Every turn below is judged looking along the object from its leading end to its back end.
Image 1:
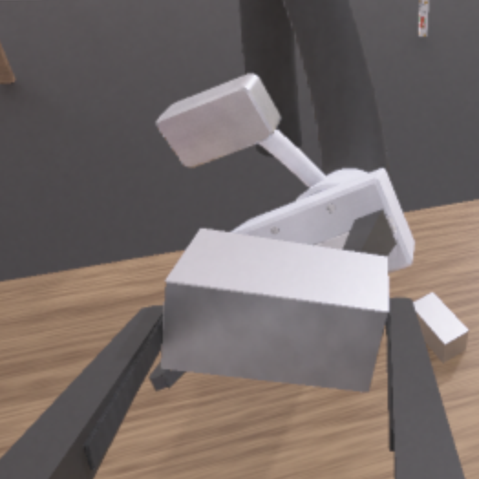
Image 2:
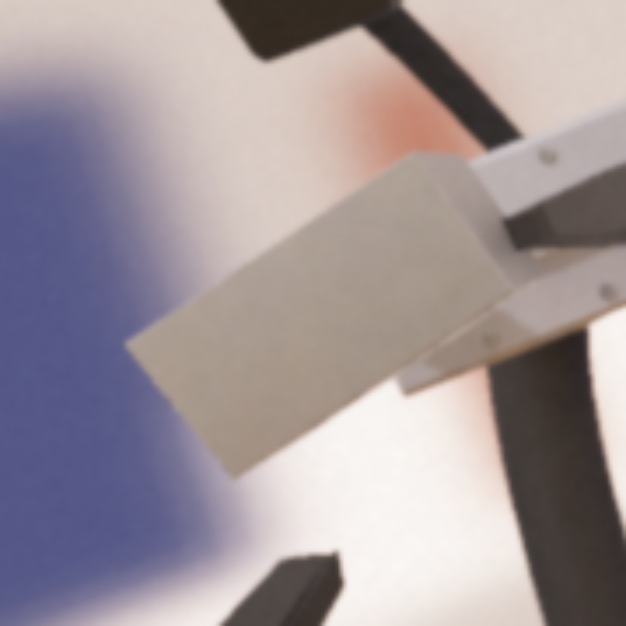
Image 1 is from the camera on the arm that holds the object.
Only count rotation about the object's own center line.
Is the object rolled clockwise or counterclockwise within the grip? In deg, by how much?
12° counterclockwise
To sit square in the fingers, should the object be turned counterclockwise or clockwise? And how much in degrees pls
12° clockwise
